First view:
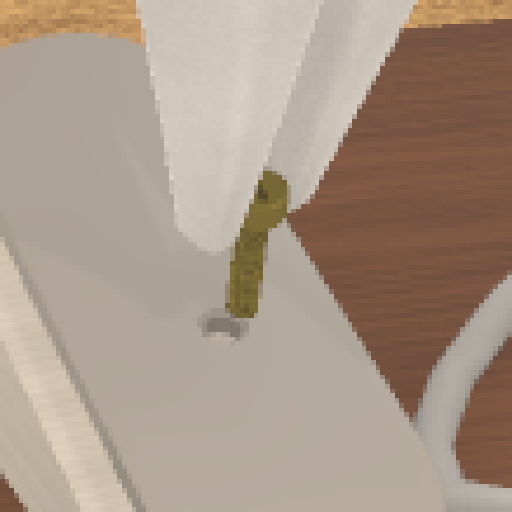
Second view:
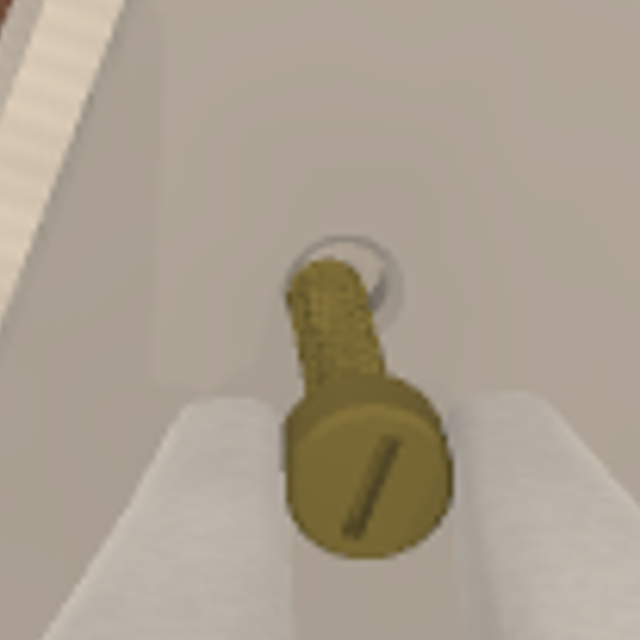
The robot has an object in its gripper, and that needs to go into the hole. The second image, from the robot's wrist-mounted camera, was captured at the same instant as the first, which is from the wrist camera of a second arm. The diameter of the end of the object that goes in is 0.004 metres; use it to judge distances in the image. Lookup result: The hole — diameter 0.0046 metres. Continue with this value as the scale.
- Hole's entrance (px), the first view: (223, 325)
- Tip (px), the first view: (242, 307)
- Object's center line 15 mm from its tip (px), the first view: (253, 216)
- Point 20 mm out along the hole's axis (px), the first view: (241, 202)
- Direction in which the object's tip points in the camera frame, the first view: [-0.09, 0.71, 0.70]
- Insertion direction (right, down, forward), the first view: [-0.12, 0.72, 0.68]
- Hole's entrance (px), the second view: (344, 291)
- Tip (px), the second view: (326, 293)
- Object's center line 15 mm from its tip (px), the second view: (358, 435)
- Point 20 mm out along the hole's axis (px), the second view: (373, 482)
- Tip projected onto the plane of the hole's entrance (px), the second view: (321, 263)
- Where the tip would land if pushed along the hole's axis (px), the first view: (239, 328)
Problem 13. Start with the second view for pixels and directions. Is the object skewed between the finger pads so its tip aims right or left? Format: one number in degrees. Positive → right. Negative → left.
-3
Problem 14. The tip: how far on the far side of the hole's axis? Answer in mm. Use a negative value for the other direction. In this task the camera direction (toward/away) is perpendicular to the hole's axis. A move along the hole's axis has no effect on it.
-1.7
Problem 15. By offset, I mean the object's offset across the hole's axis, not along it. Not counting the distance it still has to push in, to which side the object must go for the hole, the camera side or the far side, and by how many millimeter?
To the far side, 1.7 mm.
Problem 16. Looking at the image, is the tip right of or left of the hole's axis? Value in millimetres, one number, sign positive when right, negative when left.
-0.9
